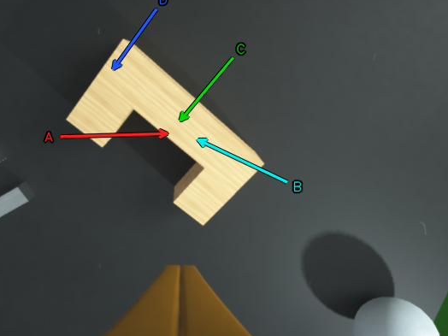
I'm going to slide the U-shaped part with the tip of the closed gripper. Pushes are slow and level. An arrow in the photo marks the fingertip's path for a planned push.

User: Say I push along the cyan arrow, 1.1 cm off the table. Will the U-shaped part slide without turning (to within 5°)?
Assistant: Yes.
